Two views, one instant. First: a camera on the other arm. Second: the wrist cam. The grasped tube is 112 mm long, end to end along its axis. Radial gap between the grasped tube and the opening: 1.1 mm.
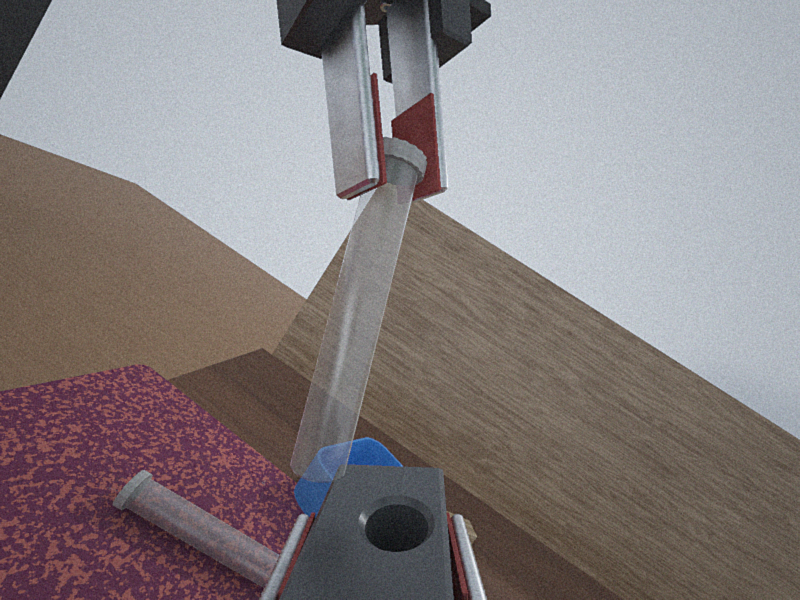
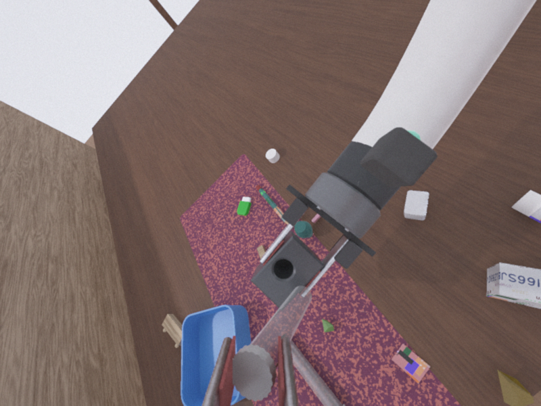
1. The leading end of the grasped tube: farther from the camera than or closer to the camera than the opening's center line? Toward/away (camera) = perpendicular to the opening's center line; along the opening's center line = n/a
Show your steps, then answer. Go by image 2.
Image 2: tip at (302, 295), opening at (283, 269)
Image 1: tip at (317, 470), opening at (396, 520)
Let g be the gap along the axis, d the offset away from image 2's camera, and s the offset to the right in image 2
s ≈ 14.8 mm
In image 2 it looks 23.0 mm out along the axis: 0.25 g + 0.96 d - 0.12 s = 23.0
In image 1 it looks 14.2 mm out along the axis: 0.79 g + 0.44 d - 0.44 s = 14.2
Solving: g = 13.9 mm, d = 22.2 mm
Final answer: farther

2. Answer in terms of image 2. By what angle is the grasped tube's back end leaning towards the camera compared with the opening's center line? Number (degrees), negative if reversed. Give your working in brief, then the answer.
Tip at (302, 295)
50 mm back along its center line: (287, 318)
If it were straight, that would be at (308, 321)
The difference has a component of 3.3 px closer to the camera
At about 1.41 px/mm, that's 3.3 / 1.41 = 2.3 mm
Its back end leans asin(2.3 / 50) = 3° that way, so its tip points farther from the camera
Final answer: 3

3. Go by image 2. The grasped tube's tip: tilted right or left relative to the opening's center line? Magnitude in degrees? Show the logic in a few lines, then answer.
Tip at (302, 295)
50 mm back along its center line: (287, 318)
If it were straight, that would be at (308, 321)
The difference has a component of 20.5 px left
At about 1.39 px/mm, that's 20.5 / 1.39 = 14.7 mm
Its back end leans asin(14.7 / 50) = 17° that way, so its tip points right
Final answer: 17° right

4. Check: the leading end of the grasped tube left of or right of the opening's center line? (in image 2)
right

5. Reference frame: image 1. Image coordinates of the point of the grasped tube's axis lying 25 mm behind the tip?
(336, 395)

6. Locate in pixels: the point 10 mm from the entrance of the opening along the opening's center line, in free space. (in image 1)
(396, 490)

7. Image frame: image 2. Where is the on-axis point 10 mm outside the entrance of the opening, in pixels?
(283, 272)

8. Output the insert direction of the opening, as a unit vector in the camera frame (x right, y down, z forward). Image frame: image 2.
[0.05, 0.03, 1.00]

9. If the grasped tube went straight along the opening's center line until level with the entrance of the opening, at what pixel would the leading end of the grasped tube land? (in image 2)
(301, 290)

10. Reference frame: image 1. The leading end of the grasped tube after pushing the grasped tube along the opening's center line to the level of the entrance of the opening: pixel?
(318, 510)

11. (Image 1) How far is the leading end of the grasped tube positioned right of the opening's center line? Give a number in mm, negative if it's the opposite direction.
-25.2

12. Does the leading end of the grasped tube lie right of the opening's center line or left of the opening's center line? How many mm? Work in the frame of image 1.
25.2 mm left

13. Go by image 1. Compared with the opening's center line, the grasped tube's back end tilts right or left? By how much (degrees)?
15° right

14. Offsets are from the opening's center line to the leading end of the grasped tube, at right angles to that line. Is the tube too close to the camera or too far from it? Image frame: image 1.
Too far
